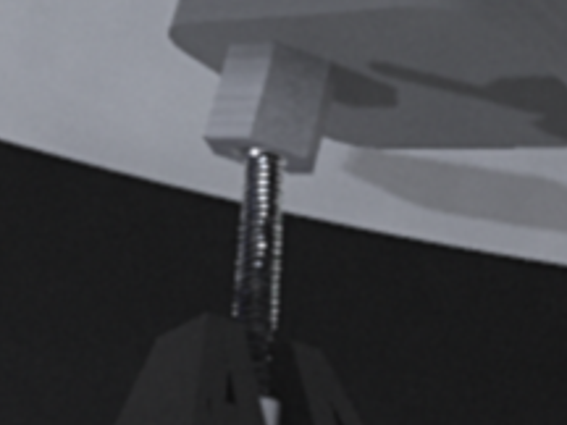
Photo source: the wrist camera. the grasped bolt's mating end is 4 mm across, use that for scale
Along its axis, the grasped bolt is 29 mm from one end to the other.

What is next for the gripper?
Swing the grasped bolt's back end 11° left and 14° away from the camera, pivoting on its leading end. Shift the grasped bolt 0.7 mm left and 10.0 mm away from the camera. Then slide it straight in.

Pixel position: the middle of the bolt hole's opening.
[258, 156]

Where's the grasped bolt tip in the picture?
[265, 156]

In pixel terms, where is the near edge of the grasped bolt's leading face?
[266, 147]

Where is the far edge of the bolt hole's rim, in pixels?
[256, 162]

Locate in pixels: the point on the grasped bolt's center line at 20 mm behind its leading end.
[252, 346]

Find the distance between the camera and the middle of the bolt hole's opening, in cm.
12.2 cm

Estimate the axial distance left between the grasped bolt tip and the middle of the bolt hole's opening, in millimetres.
2.4 mm

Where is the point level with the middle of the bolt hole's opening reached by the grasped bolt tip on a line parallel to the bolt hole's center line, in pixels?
[271, 134]

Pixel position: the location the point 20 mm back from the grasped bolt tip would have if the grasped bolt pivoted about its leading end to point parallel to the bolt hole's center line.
[209, 349]
